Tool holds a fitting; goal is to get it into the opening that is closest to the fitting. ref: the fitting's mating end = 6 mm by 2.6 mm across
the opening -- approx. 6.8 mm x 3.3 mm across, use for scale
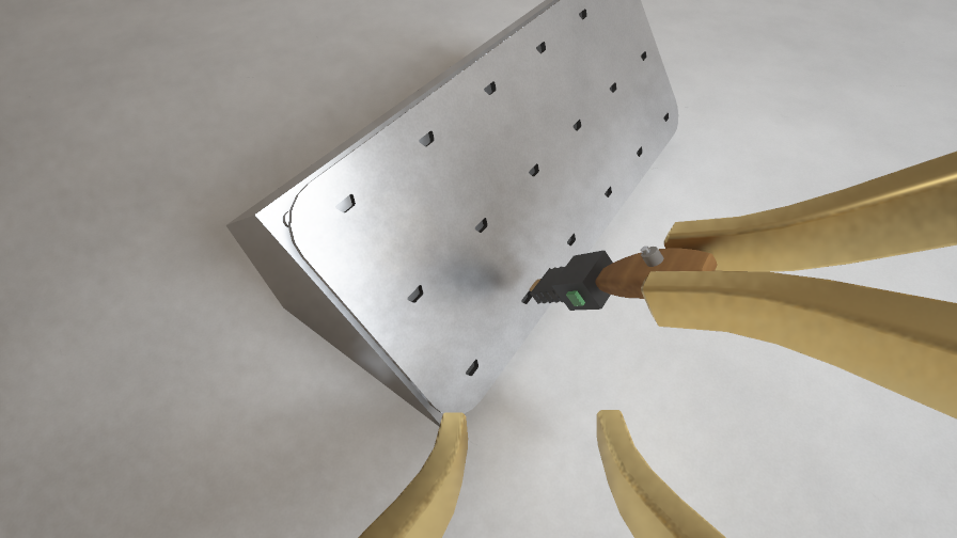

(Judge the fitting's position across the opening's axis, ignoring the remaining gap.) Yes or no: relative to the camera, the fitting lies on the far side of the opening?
No
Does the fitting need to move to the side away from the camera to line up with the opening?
Yes
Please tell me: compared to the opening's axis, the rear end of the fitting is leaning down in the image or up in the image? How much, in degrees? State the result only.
Up, 6°
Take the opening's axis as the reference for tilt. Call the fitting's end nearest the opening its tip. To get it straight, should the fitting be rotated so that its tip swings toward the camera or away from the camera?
Toward the camera
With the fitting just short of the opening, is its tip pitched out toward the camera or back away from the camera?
Back away from the camera
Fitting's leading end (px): (534, 286)
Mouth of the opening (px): (527, 298)
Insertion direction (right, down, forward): [-0.63, 0.01, 0.77]
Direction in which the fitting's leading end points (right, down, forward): [-0.56, 0.12, 0.82]
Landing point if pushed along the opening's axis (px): (517, 286)
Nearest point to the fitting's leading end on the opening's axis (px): (543, 299)
